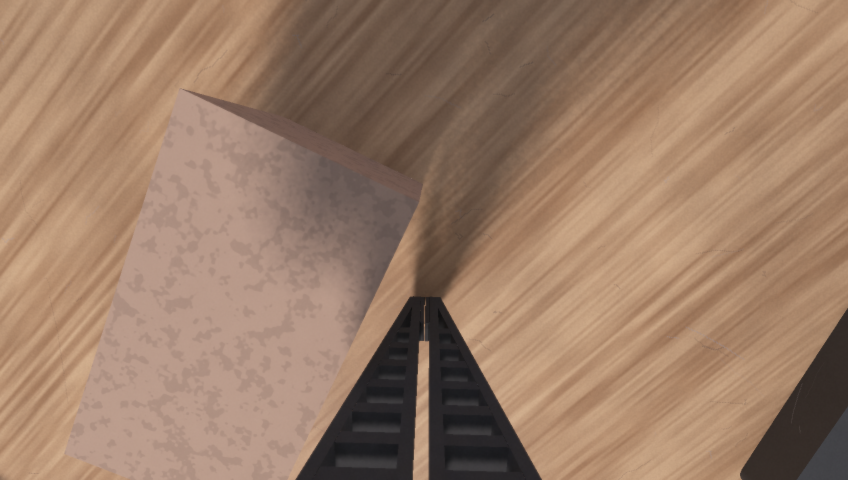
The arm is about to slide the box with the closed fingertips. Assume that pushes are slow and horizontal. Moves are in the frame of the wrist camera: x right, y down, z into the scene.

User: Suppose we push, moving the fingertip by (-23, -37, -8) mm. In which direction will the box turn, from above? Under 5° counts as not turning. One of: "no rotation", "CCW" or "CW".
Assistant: CCW
